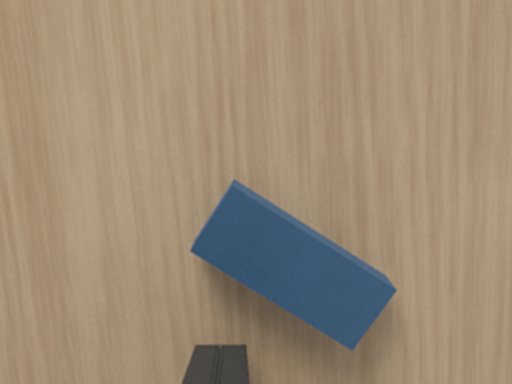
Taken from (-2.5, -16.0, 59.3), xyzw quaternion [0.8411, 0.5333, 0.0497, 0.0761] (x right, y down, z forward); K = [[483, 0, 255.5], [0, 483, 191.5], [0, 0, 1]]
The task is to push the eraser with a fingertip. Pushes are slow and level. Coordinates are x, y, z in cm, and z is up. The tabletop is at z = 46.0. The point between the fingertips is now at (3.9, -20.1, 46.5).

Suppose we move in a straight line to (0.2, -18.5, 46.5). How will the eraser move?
It slides, and turns clockwise by about 25° (seen from above).

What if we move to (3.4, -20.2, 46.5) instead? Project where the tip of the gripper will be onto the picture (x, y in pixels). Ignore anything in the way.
(211, 353)
